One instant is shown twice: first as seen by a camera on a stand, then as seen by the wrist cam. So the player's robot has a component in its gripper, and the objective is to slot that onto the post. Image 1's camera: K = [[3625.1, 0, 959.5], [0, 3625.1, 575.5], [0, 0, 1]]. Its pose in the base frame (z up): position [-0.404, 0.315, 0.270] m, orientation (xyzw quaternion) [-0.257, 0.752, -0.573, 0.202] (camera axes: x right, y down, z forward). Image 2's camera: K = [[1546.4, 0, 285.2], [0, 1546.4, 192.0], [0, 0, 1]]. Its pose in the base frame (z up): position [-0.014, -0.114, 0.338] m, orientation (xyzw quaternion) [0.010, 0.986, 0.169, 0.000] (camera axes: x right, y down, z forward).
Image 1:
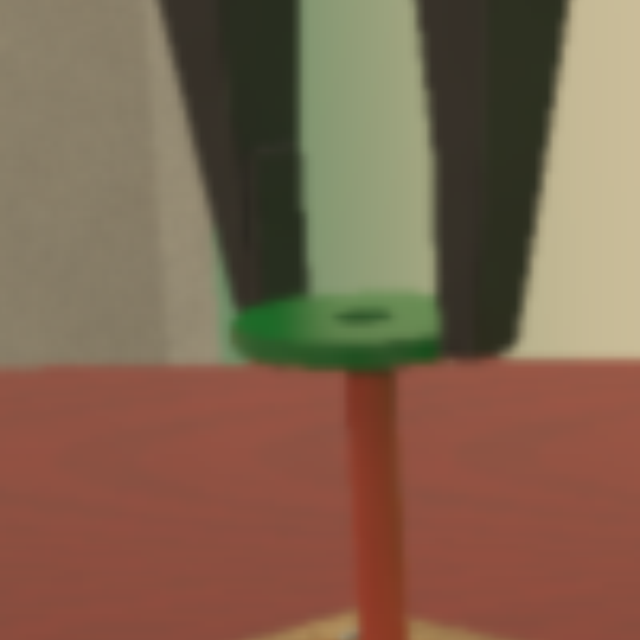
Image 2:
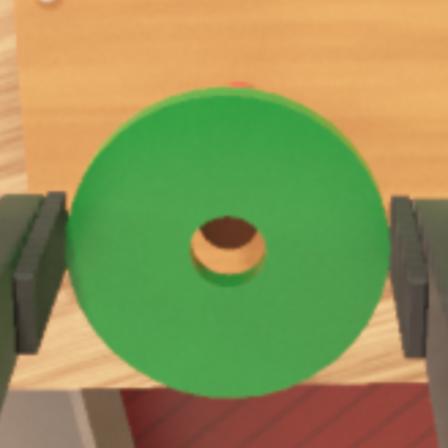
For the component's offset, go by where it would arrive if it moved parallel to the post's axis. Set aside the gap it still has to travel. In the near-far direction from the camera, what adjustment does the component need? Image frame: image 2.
Move it nearer the camera.
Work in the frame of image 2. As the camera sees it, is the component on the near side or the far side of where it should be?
the far side
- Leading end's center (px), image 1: (365, 343)
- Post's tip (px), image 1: (369, 370)
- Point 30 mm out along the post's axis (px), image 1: (358, 170)
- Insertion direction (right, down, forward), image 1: [0.01, 0.96, 0.26]
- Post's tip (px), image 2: (228, 221)
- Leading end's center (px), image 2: (228, 239)
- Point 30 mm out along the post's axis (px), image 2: (219, 321)
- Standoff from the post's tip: 4.2 mm
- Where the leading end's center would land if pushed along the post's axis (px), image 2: (230, 227)
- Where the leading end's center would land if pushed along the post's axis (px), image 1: (366, 371)
